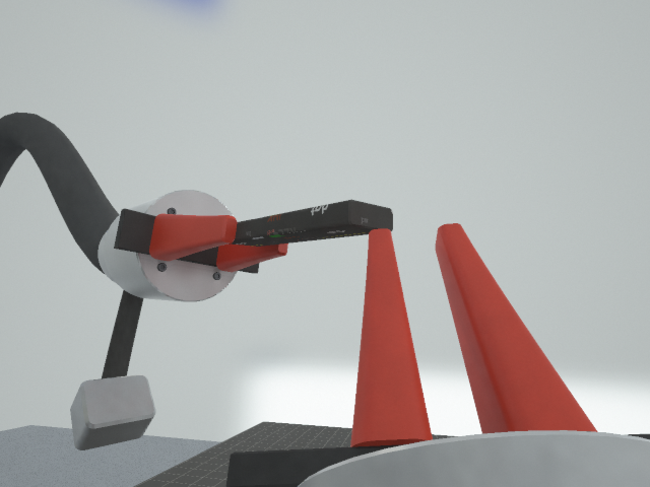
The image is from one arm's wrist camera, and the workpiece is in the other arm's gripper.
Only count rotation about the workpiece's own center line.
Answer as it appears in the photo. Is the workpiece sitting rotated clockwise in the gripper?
no
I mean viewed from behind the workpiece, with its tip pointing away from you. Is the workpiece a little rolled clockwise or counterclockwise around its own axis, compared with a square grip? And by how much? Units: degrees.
clockwise, 7°
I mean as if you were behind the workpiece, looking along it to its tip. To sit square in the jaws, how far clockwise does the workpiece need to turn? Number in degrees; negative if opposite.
-7
